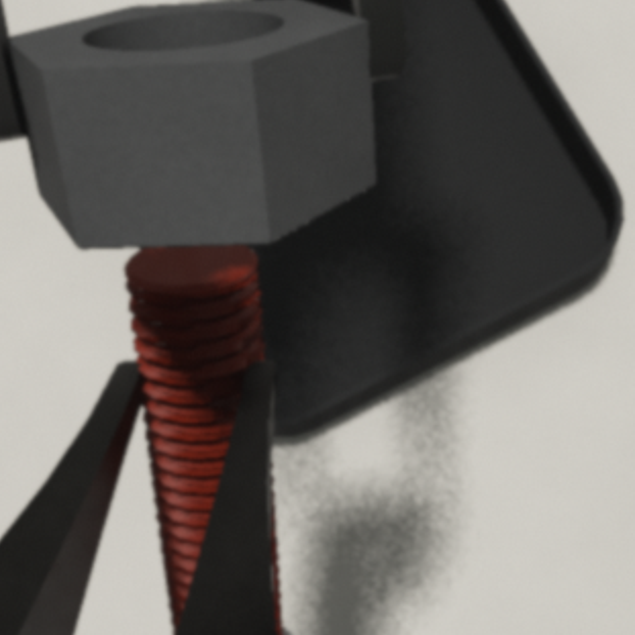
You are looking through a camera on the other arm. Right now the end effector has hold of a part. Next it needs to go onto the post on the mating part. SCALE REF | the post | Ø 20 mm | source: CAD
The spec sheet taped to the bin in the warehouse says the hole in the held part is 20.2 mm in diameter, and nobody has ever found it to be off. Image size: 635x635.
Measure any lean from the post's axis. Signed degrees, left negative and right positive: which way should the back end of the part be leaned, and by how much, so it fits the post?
+2°
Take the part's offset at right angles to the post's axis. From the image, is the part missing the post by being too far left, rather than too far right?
No
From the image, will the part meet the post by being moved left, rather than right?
Yes
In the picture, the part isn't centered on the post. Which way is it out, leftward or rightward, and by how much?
Rightward, 2.7 mm
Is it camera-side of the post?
Yes.
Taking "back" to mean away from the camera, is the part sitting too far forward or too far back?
too far forward
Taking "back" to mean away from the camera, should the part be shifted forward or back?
back
